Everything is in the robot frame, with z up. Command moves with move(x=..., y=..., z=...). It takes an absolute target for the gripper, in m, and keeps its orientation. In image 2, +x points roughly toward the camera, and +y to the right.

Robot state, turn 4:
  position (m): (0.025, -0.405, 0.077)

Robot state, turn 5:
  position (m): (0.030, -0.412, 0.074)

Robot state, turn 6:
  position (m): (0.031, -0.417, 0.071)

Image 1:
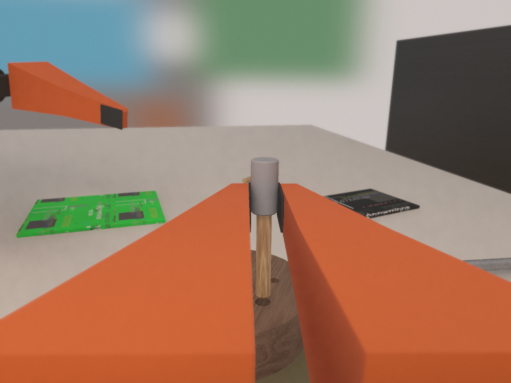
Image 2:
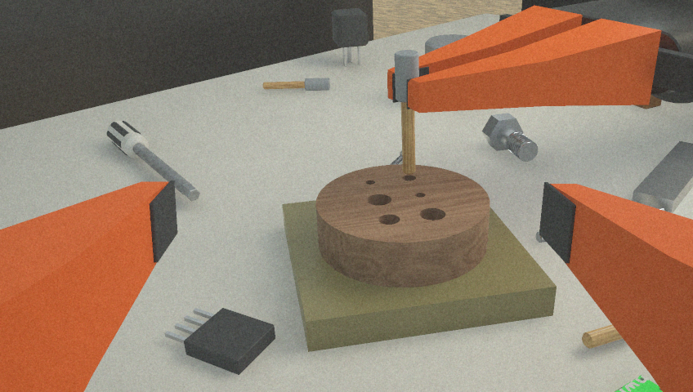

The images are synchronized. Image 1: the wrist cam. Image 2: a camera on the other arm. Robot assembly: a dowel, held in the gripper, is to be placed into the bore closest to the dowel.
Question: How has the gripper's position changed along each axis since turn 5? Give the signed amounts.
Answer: (0.001, -0.005, -0.003)
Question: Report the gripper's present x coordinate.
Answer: 0.031
